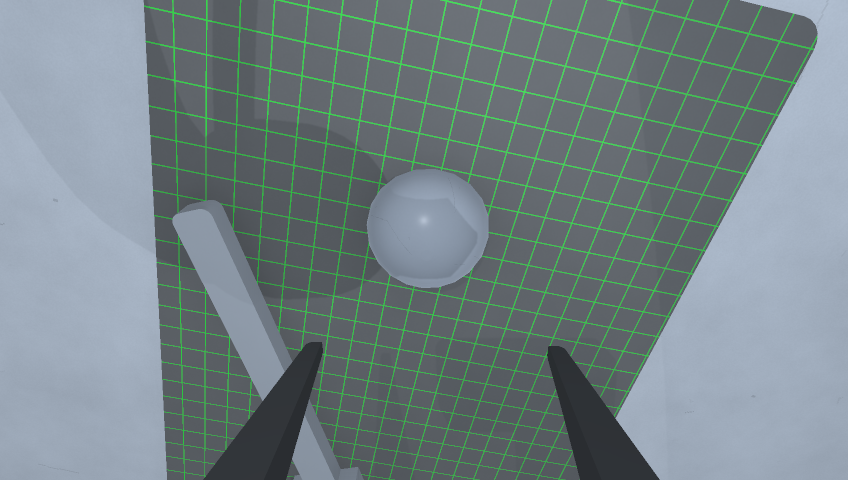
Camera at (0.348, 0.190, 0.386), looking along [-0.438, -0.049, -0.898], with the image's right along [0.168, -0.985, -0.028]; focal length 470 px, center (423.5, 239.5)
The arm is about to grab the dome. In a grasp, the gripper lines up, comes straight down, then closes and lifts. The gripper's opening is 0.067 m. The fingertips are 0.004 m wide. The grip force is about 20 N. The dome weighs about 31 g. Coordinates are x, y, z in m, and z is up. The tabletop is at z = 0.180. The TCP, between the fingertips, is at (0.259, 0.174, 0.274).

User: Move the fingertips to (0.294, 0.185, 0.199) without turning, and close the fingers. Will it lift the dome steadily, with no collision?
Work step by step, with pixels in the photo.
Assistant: Open fingertips: (344, 157) and (508, 158)
Their height above the table: 0.019 m
Way in: clear.
Between the pads: nothing. They close 0.015 m to the side of it.
Answer: No.

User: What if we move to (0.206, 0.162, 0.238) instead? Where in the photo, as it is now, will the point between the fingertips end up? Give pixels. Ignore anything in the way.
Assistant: (441, 396)

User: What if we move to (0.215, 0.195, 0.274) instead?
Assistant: (352, 441)

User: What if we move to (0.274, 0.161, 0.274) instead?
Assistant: (490, 313)

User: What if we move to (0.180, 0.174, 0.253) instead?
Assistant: (401, 463)

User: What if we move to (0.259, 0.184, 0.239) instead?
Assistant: (409, 281)

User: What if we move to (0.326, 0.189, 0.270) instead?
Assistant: (423, 110)
